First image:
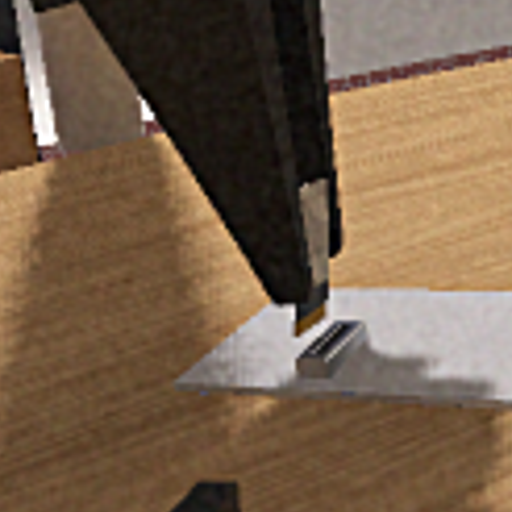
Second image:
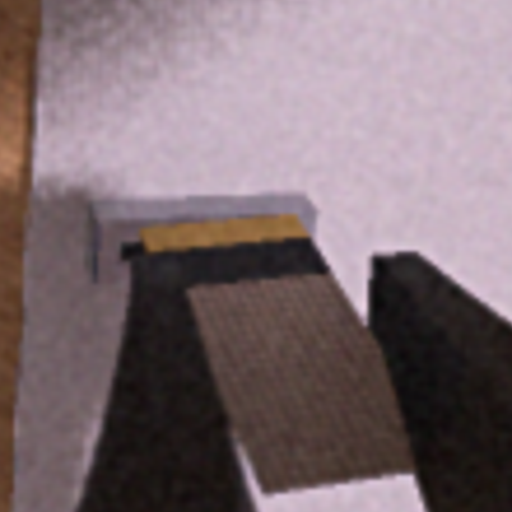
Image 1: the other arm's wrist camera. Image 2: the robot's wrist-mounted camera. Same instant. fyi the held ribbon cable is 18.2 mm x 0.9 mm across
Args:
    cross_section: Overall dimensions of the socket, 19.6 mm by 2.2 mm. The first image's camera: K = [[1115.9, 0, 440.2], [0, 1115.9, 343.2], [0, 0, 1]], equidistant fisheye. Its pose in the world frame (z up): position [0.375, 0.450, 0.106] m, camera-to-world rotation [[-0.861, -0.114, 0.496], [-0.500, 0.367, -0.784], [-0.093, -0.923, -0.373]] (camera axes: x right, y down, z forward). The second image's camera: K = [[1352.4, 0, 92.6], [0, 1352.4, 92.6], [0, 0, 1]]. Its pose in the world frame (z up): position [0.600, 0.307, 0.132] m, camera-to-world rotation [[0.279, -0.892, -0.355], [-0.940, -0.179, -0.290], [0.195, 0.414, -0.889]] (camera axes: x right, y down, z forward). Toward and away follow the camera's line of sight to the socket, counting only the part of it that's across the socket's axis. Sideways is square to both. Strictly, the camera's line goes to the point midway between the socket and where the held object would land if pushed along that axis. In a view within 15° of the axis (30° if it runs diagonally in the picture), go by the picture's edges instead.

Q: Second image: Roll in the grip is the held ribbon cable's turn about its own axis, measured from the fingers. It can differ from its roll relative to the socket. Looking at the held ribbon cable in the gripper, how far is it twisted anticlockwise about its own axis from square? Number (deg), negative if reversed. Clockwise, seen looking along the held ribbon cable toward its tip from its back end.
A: -6

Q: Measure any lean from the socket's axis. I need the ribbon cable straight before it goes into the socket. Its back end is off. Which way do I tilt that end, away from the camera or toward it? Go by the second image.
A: Toward the camera.

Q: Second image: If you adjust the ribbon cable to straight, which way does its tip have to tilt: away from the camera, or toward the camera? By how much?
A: Away from the camera, 9 degrees

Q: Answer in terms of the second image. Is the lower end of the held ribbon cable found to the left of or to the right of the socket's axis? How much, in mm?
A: 2.5 mm right

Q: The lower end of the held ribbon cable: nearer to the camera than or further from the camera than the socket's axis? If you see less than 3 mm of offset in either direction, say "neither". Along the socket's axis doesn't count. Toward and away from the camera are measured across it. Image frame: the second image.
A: nearer

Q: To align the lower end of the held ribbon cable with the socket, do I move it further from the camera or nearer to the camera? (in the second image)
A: further
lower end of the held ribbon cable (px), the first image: [311, 326]
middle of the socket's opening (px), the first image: [331, 338]
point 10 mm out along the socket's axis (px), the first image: [326, 300]
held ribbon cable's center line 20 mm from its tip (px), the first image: [313, 248]
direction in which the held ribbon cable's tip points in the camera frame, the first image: [-0.06, 0.94, 0.34]
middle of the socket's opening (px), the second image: [206, 250]
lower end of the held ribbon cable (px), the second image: [218, 223]
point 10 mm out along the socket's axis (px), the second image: [232, 299]
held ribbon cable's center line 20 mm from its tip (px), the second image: [288, 349]
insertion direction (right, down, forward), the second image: [-0.20, -0.41, 0.89]
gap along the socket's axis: 2.9 mm
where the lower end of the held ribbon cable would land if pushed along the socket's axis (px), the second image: [210, 210]
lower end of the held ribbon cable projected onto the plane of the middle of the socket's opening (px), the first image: [312, 337]
